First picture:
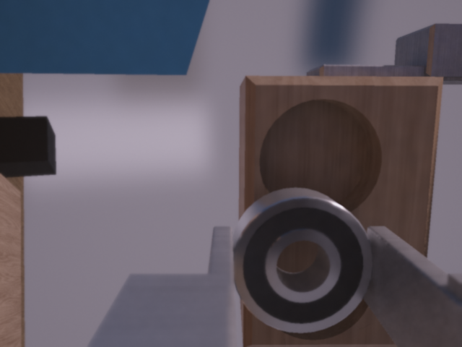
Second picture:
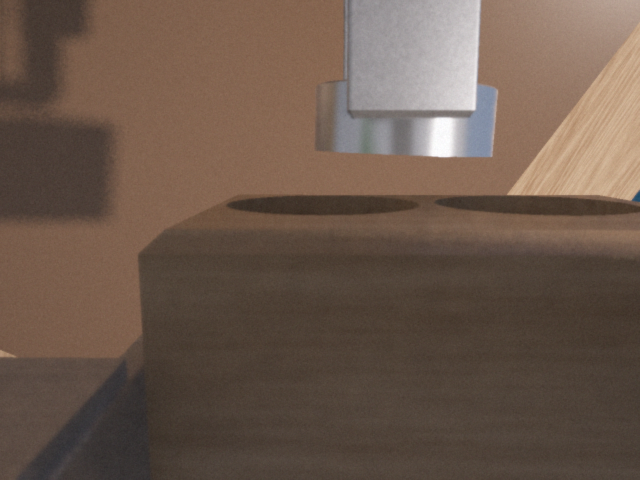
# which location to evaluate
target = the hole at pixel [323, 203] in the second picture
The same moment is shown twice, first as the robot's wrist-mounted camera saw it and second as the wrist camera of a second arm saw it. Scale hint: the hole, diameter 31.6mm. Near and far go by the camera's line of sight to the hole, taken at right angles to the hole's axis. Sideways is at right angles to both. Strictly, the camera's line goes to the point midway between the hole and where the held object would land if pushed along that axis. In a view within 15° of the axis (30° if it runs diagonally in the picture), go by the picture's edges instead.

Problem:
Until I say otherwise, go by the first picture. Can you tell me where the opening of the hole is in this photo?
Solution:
(315, 286)
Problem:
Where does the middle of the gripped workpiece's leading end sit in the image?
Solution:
(294, 249)
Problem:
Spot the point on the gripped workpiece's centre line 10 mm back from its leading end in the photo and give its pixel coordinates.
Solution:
(302, 264)
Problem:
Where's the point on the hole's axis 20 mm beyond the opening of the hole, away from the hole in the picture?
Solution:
(336, 328)
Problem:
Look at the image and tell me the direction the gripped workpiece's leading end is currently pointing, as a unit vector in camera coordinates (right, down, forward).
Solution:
[-0.03, -0.13, 0.99]
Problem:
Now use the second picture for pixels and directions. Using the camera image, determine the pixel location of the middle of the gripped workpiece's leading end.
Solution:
(401, 153)
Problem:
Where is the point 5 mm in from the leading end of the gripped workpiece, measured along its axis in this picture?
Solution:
(402, 124)
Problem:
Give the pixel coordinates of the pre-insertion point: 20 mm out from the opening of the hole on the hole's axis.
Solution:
(323, 78)
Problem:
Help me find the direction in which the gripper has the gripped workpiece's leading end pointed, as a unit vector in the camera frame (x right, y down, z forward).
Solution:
[-0.03, 0.98, 0.17]
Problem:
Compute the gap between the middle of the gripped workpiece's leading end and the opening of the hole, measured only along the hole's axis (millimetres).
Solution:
8.1 mm
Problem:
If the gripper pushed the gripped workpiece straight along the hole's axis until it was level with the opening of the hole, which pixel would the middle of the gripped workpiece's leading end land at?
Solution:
(400, 199)
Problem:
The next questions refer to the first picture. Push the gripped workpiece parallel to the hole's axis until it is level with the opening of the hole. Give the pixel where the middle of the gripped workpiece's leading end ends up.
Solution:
(288, 238)
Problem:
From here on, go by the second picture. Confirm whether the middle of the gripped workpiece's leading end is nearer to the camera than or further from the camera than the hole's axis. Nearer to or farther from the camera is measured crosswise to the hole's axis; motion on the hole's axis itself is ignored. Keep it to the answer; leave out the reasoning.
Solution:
Further
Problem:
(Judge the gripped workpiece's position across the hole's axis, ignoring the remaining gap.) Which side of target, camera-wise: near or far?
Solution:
Far.
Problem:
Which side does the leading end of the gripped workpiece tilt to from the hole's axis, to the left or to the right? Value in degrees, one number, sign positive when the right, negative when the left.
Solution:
-2
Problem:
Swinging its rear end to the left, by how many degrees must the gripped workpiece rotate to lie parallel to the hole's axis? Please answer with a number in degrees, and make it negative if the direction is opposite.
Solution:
2
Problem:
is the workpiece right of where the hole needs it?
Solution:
yes
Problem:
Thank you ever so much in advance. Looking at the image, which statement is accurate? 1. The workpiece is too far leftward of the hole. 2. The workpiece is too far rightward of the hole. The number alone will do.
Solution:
2
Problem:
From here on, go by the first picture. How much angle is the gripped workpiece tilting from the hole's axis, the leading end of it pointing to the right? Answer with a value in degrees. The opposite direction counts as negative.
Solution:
-2
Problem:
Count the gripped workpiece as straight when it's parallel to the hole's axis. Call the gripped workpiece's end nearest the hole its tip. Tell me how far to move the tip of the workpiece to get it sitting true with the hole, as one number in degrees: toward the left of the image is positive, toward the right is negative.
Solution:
-2°
